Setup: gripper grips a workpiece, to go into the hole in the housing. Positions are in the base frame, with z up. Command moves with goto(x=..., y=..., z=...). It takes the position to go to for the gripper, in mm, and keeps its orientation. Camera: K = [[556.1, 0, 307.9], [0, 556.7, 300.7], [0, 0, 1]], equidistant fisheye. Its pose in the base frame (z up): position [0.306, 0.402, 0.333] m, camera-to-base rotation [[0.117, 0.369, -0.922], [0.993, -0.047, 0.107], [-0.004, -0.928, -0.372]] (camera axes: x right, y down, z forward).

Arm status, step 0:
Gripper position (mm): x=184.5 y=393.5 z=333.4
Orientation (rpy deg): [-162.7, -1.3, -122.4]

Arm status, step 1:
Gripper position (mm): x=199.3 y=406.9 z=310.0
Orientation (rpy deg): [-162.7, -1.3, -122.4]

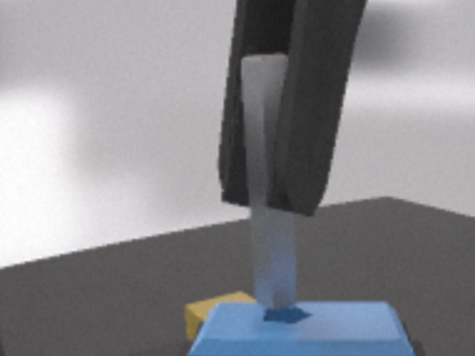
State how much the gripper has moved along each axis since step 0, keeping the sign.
x=14.8 y=13.4 z=-23.4
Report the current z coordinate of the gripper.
310.0
